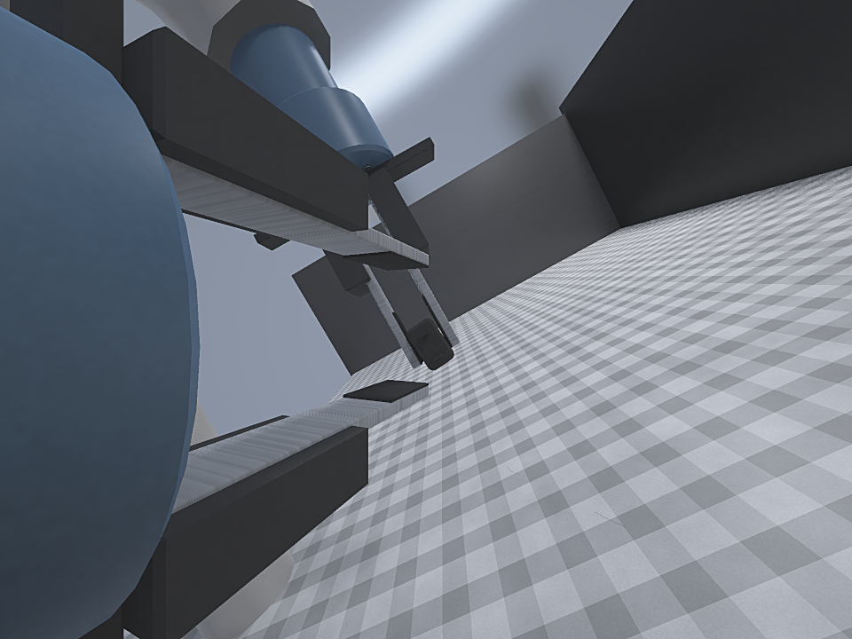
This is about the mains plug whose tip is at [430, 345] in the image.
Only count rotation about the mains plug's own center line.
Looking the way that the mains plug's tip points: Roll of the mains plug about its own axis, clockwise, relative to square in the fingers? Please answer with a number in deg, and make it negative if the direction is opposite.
+5

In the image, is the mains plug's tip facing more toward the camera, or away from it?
toward
